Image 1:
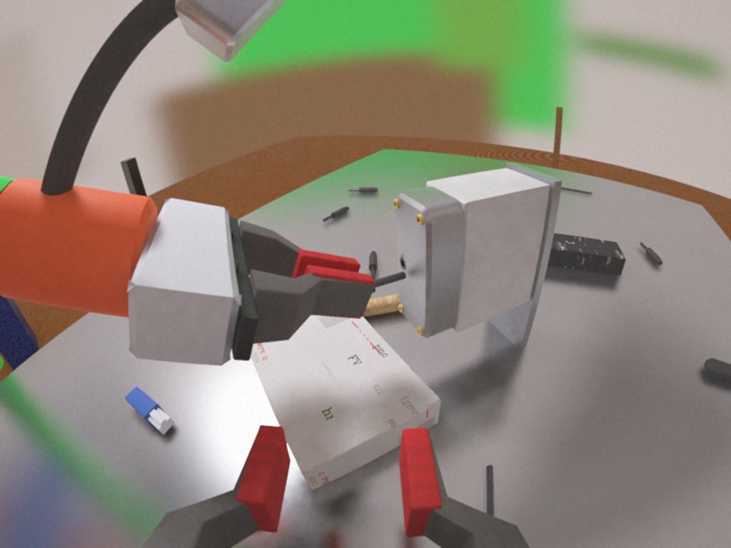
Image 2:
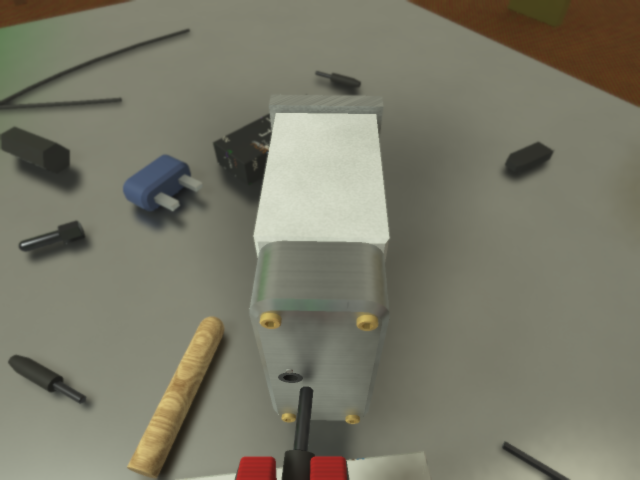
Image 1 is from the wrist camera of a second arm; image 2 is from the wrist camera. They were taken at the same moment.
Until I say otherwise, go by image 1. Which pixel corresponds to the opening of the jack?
(402, 263)
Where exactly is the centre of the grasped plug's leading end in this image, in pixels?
(405, 274)
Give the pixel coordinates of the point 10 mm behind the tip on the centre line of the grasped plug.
(387, 280)
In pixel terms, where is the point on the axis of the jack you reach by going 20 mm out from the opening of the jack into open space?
(367, 273)
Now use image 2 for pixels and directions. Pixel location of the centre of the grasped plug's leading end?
(306, 388)
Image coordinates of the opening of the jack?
(290, 377)
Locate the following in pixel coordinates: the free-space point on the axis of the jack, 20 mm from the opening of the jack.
(284, 451)
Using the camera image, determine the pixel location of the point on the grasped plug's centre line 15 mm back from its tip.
(301, 442)
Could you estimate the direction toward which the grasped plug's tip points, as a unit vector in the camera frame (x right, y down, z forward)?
[0.08, -0.77, 0.63]
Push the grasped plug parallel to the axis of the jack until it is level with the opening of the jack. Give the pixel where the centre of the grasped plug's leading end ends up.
(307, 383)
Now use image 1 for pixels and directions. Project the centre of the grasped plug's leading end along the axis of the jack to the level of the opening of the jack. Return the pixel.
(407, 274)
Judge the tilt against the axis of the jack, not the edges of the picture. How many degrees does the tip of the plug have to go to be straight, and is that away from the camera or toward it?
3.3°, away from the camera
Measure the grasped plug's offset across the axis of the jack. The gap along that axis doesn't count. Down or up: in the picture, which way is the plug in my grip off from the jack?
down
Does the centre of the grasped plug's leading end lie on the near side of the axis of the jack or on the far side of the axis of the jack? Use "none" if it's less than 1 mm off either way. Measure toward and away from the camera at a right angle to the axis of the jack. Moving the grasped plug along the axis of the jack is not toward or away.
near side
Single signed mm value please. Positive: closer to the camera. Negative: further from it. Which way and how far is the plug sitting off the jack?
1.5
